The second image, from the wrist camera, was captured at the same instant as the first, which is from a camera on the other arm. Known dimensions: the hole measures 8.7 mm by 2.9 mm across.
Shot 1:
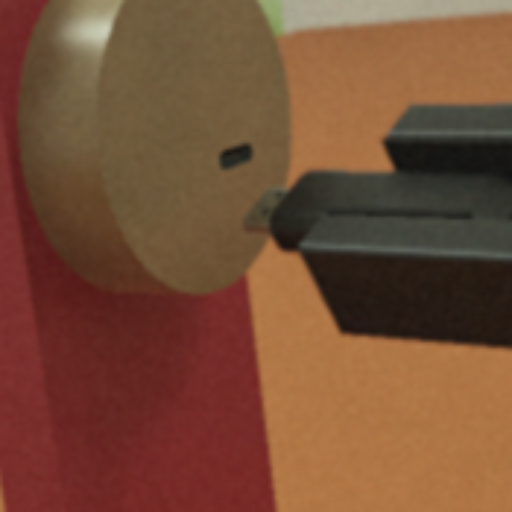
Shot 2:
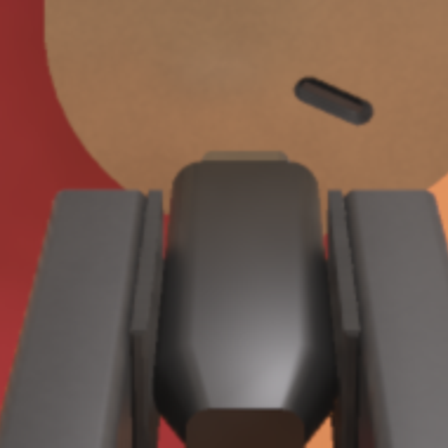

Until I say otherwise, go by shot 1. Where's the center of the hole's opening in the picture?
[236, 156]
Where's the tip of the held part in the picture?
[258, 209]
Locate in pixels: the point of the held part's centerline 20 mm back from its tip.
[369, 213]
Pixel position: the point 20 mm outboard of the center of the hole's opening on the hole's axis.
[353, 153]
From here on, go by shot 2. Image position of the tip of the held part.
[245, 162]
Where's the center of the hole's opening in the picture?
[334, 101]
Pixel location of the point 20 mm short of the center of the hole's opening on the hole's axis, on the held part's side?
[372, 198]
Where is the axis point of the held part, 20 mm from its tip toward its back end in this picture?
[245, 262]
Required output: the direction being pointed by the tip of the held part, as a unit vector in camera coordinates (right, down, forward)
[0.00, -0.25, 0.97]
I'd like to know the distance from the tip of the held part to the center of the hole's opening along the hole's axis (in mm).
8 mm
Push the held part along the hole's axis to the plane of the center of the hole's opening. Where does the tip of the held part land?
[235, 124]
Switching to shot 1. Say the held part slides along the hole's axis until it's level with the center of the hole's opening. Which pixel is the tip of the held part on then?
[211, 210]
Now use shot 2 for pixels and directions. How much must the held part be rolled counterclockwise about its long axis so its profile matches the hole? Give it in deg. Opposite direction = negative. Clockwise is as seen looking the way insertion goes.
-28
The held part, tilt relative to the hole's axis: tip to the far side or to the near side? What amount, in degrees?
far side, 5°
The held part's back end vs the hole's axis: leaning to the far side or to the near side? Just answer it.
near side
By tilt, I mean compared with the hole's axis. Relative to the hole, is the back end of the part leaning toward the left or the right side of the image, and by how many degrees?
Toward the left side, 6 degrees
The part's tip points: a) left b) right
b
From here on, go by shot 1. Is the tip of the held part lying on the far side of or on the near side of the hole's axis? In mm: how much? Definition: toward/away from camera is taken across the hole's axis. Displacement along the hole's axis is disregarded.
near side, 6 mm
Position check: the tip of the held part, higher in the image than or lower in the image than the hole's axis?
lower
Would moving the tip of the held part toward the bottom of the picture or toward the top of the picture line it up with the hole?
up
